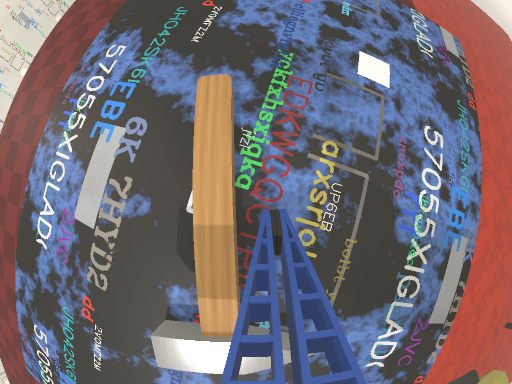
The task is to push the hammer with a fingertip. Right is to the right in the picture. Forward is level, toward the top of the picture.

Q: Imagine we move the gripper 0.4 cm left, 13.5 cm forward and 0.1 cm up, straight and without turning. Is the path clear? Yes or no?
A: Yes
